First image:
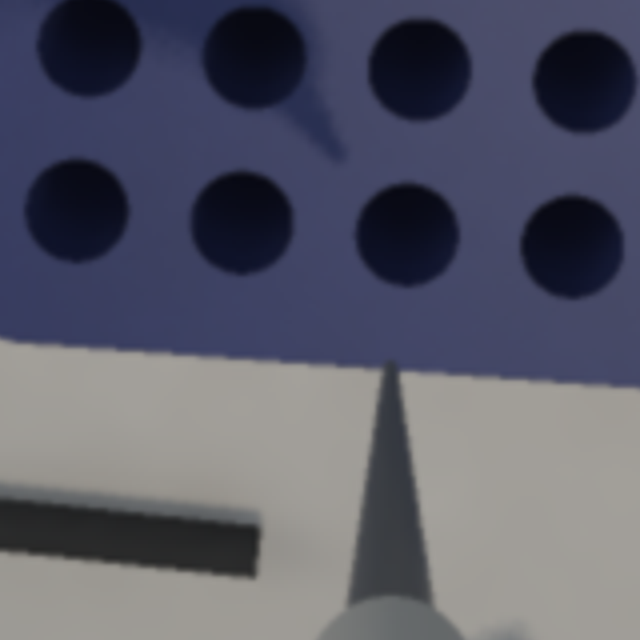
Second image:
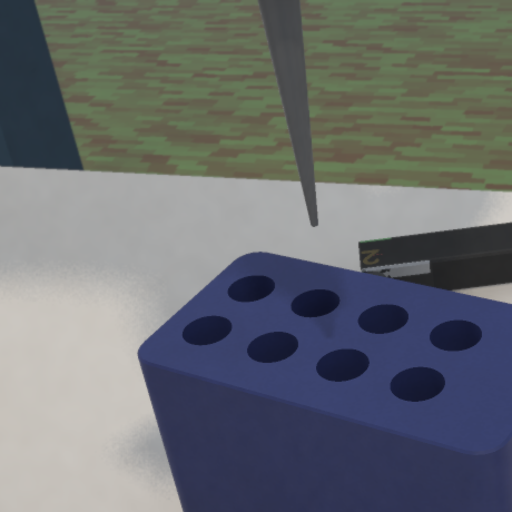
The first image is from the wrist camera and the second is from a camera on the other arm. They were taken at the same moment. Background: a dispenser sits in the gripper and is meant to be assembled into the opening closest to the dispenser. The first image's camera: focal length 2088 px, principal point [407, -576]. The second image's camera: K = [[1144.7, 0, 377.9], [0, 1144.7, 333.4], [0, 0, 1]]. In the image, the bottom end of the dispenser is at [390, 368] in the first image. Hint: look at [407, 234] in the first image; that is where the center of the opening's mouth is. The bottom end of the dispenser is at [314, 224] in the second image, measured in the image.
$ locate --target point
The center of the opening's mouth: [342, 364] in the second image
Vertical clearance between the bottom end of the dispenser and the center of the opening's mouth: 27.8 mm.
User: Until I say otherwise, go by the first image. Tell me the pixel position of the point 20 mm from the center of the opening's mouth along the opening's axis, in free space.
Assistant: [408, 332]
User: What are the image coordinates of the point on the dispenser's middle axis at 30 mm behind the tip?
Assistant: [390, 587]
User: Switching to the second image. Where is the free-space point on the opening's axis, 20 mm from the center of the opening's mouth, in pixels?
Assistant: [327, 268]
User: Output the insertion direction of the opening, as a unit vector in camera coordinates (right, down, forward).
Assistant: [0.11, 0.81, 0.58]
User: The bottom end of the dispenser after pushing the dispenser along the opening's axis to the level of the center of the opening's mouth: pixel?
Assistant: [337, 361]
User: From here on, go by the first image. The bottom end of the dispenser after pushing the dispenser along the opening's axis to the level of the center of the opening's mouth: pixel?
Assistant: [391, 227]
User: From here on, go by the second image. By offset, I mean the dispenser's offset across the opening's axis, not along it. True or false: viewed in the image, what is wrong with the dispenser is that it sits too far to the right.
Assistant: False
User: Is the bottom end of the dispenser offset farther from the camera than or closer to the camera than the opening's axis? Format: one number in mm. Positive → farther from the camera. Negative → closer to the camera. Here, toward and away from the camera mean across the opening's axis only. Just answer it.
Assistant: +1
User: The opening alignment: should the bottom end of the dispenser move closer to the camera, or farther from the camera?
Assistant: closer
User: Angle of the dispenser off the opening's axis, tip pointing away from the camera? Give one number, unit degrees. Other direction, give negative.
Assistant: 0
